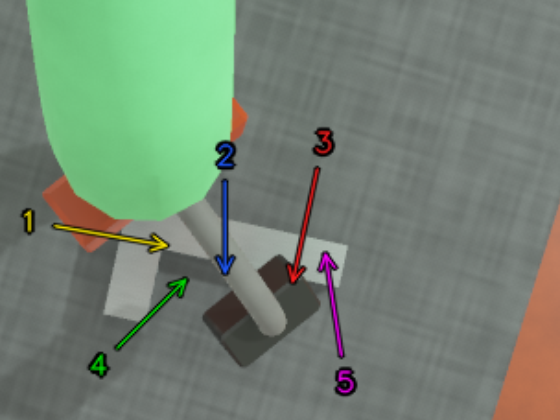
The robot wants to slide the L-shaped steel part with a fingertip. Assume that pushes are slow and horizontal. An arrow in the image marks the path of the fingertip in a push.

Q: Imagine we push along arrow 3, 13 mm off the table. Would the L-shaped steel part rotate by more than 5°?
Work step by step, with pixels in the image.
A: The push goes from [317, 168] to [292, 281].
In the image, it goes mostly down.
The center of mass is at [207, 253].
The push's line passes right of the center of mass.
Pushing down, right of the center of mass, turns it clockwise.
Answer: Yes
